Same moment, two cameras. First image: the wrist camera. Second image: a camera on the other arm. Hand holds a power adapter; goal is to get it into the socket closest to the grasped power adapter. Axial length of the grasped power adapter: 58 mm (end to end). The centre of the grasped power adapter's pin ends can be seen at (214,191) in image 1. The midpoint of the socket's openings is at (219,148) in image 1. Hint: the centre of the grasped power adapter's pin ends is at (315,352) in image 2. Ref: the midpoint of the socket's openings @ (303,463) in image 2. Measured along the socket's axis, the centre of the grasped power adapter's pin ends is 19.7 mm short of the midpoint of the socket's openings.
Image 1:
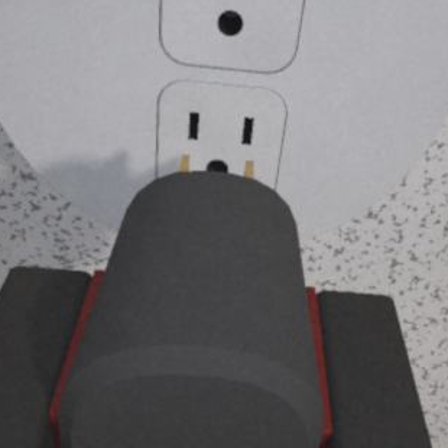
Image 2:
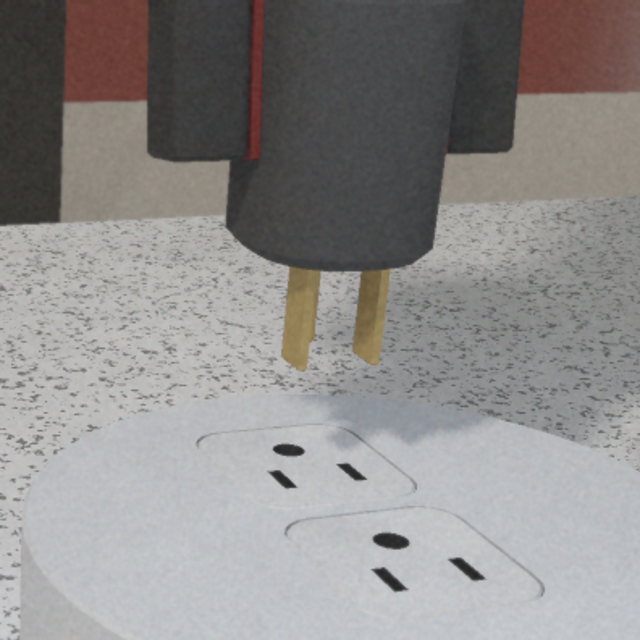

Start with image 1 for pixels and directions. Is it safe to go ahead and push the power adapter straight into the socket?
Yes. It's lined up and straight, so push it straight in.
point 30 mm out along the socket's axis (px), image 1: (212,219)
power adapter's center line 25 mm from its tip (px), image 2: (331,199)
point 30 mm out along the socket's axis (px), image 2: (321,291)
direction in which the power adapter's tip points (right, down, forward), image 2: [-0.04, 0.91, 0.41]
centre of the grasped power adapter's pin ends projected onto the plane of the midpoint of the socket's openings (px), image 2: (303,463)
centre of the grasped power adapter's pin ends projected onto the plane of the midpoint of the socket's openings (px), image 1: (219,148)
